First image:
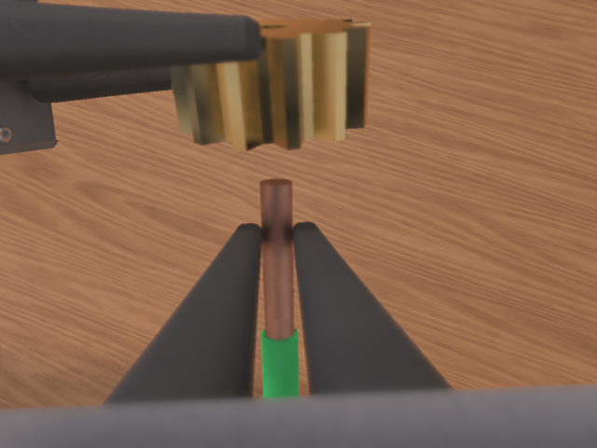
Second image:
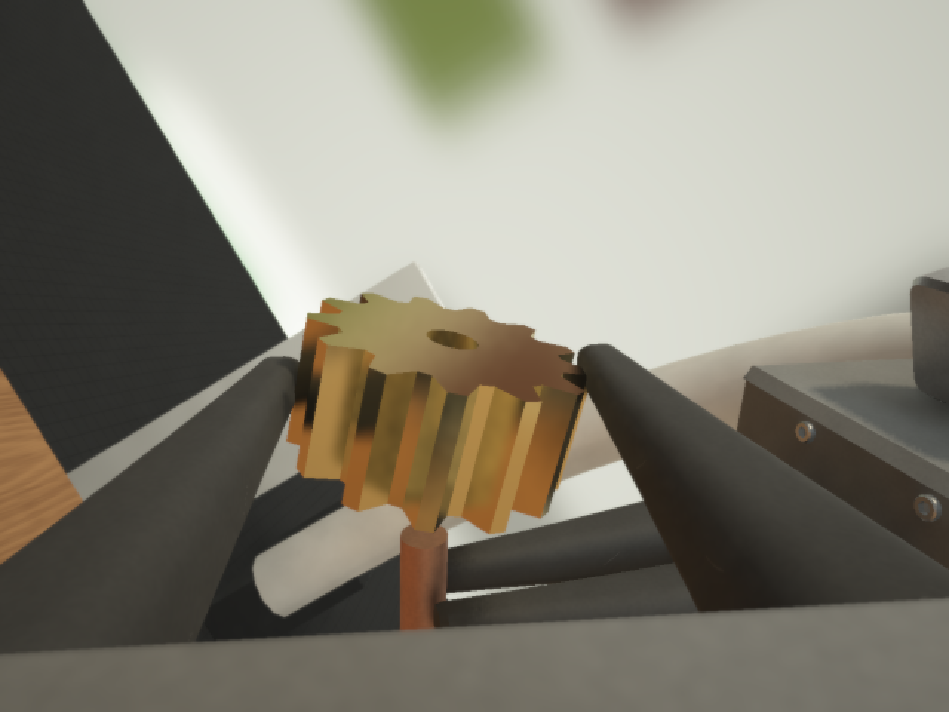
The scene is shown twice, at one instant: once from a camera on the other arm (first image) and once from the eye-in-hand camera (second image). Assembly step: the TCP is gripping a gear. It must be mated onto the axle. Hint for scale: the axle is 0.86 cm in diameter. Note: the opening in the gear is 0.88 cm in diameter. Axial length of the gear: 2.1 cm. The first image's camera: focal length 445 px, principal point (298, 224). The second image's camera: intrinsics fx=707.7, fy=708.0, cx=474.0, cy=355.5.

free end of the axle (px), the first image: (276, 181)
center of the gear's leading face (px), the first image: (274, 119)
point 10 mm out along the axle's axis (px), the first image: (275, 143)
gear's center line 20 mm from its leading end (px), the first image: (268, 33)
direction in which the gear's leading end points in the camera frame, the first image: [0.04, 0.87, 0.48]
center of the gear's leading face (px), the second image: (425, 454)
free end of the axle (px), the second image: (424, 534)
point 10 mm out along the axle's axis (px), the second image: (425, 485)
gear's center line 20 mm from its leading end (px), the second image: (450, 347)
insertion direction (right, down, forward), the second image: [-0.04, 0.94, 0.33]
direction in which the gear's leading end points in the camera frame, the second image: [-0.23, 0.92, 0.31]
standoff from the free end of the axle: 16.0 mm
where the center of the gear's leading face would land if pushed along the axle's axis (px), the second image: (424, 535)
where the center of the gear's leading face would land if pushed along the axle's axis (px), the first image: (275, 181)
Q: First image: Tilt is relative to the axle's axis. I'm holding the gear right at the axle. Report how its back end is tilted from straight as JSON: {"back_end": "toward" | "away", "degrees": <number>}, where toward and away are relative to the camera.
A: {"back_end": "toward", "degrees": 11}
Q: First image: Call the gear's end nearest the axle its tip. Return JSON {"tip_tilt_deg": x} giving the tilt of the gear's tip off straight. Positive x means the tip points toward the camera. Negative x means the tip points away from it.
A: {"tip_tilt_deg": -11}
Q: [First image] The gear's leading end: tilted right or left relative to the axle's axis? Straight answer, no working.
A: right
